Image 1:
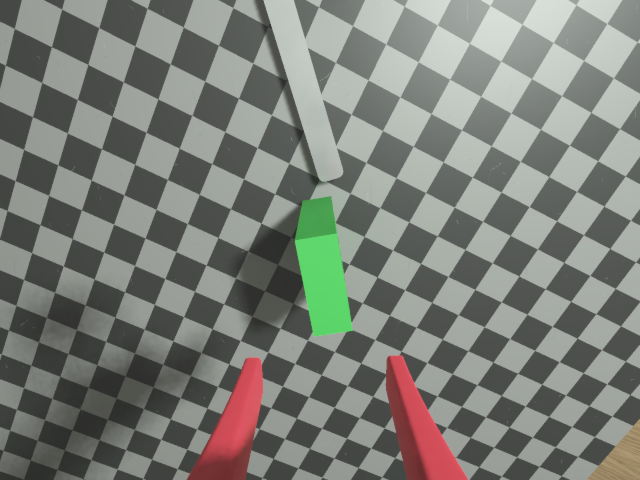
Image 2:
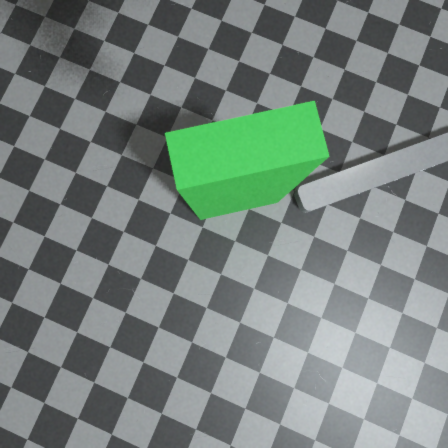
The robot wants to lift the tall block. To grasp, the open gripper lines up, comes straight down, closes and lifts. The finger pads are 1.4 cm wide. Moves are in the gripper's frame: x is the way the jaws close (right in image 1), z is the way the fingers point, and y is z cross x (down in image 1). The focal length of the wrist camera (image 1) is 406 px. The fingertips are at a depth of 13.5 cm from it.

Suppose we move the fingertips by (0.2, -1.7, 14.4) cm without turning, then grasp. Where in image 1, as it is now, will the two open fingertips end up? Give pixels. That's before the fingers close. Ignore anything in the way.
(293, 219) and (355, 217)

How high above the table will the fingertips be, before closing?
7.9 cm

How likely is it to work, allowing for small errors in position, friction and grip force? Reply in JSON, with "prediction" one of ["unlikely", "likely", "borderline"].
{"prediction": "likely"}
